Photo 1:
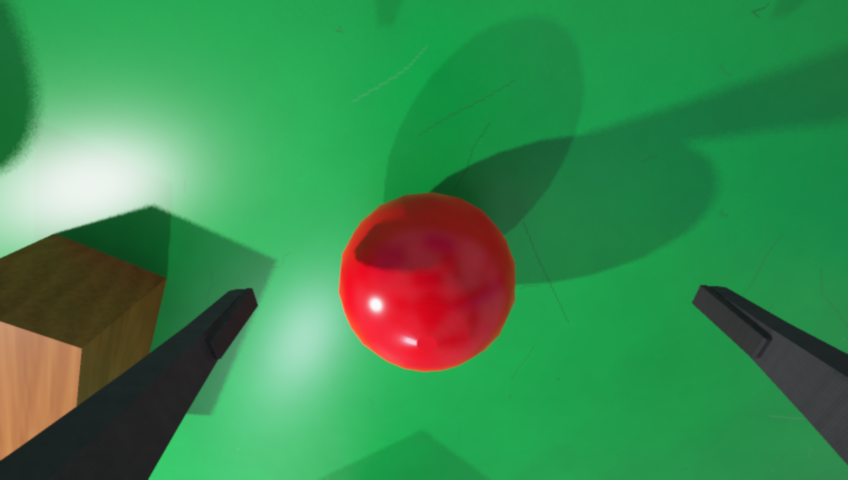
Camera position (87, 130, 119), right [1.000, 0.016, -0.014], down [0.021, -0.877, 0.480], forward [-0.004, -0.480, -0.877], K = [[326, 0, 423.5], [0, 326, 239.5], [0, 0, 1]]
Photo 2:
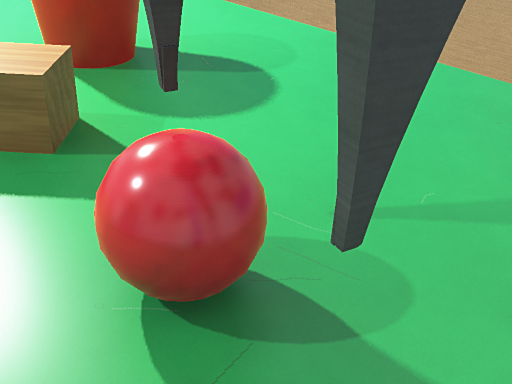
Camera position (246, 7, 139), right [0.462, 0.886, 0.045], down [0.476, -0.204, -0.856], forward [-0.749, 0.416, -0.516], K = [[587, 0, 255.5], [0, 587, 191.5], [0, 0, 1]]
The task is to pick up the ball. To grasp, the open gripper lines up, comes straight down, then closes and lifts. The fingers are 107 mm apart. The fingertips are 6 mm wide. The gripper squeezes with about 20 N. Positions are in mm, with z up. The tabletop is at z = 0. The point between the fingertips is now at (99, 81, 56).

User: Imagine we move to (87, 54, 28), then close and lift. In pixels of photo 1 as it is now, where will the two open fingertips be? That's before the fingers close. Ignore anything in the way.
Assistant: (275, 306) and (575, 304)

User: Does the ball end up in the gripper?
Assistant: Yes

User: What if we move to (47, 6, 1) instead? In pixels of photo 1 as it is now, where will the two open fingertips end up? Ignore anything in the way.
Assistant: (238, 343) and (449, 342)

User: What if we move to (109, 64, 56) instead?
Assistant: (307, 345) and (707, 344)

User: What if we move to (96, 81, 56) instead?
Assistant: (244, 296) and (682, 293)
